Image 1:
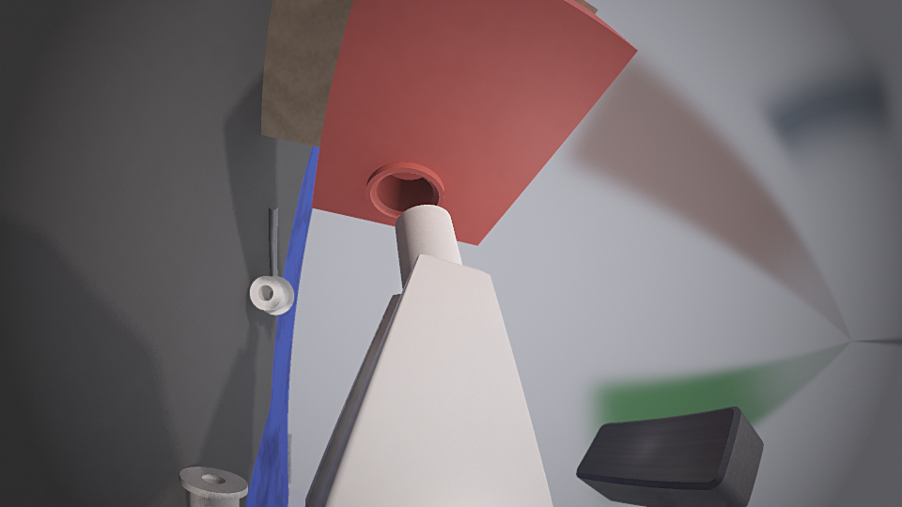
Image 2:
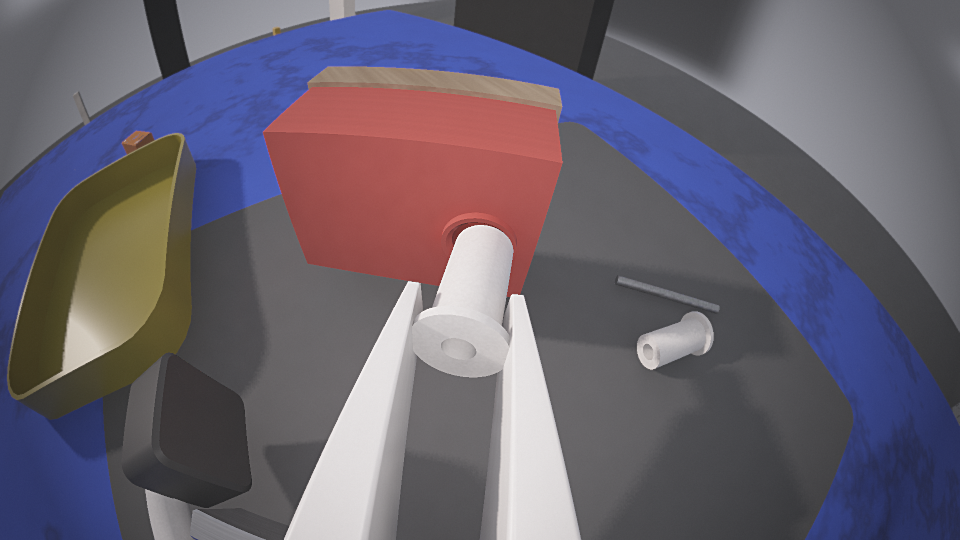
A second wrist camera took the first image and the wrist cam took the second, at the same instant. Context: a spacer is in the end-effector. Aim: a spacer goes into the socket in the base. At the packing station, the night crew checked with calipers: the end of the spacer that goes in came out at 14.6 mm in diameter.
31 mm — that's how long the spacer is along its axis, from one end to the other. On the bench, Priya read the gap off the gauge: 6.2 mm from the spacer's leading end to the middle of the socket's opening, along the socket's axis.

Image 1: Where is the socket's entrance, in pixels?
(404, 197)
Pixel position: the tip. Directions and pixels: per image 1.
(423, 224)
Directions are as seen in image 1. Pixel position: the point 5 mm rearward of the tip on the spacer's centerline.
(425, 239)
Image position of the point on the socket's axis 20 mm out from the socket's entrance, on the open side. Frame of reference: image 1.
(399, 261)
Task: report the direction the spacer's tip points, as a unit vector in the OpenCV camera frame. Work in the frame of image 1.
[-0.19, -0.82, 0.55]
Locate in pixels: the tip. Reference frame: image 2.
(484, 249)
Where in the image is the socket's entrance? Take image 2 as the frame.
(478, 246)
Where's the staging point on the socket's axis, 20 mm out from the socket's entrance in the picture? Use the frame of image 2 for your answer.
(468, 307)
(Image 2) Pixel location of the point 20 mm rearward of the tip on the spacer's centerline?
(469, 308)
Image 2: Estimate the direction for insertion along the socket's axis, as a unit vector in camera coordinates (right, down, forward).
[0.12, -0.77, 0.63]
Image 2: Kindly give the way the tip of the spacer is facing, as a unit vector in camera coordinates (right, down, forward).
[0.17, -0.65, 0.74]
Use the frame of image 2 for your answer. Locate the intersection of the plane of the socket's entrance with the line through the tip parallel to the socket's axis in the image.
(486, 232)
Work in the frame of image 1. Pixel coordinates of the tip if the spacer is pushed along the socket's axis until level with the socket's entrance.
(423, 206)
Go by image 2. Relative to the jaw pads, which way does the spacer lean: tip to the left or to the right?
right
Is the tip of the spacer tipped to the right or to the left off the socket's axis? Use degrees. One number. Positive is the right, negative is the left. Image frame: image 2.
4
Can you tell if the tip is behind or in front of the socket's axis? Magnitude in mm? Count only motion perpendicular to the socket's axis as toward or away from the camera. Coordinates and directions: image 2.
6 mm in front
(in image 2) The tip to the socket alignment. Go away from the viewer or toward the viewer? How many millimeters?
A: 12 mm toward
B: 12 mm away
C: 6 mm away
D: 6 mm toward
C
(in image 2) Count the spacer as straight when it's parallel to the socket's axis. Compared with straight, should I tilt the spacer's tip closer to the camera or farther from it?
Closer to the camera.
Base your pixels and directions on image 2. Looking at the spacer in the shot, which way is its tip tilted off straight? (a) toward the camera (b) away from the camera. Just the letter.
b
